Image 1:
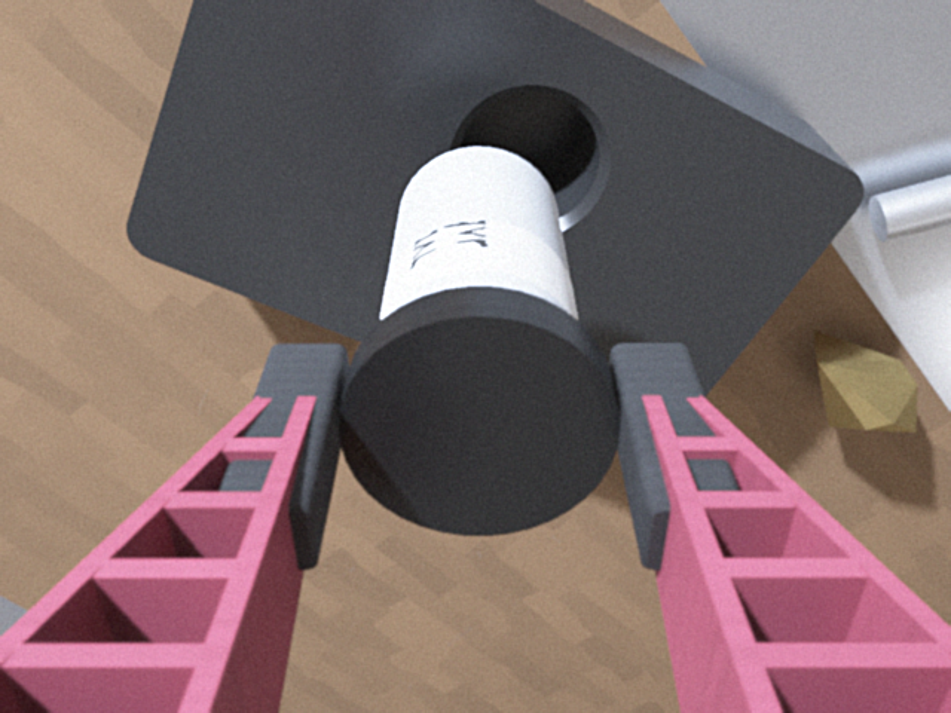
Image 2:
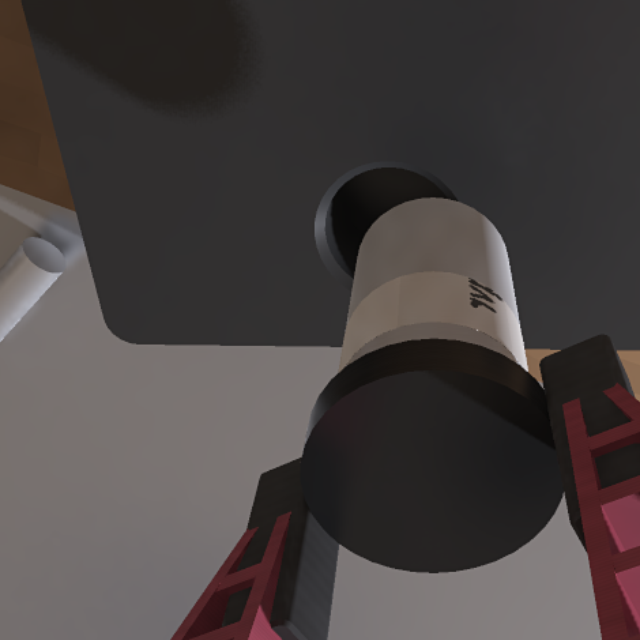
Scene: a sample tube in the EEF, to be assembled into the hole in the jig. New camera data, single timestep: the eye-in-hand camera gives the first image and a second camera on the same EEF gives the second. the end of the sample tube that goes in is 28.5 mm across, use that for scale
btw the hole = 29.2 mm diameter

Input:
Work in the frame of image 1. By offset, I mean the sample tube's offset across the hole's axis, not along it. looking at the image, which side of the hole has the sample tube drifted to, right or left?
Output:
left
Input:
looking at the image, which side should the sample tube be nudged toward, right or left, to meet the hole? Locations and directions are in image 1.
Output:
right
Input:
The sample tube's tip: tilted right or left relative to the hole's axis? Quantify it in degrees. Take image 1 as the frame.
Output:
Right, 1°
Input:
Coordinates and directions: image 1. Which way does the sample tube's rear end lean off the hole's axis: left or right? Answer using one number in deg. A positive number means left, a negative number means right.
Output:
1
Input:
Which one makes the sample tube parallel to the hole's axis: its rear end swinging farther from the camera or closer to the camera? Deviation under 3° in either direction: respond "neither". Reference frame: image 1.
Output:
neither
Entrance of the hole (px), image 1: (529, 166)
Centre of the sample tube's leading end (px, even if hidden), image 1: (478, 221)
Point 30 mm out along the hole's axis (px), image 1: (541, 232)
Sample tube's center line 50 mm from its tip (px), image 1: (479, 384)
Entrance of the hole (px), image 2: (391, 236)
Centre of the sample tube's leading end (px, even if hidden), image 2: (433, 267)
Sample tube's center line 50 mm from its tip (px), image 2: (433, 429)
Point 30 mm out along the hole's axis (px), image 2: (380, 302)
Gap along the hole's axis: 25 mm
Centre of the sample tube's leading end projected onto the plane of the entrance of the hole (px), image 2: (435, 215)
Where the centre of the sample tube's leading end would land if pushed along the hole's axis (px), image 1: (476, 166)
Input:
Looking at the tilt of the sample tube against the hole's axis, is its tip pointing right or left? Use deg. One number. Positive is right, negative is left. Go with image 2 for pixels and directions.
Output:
-1
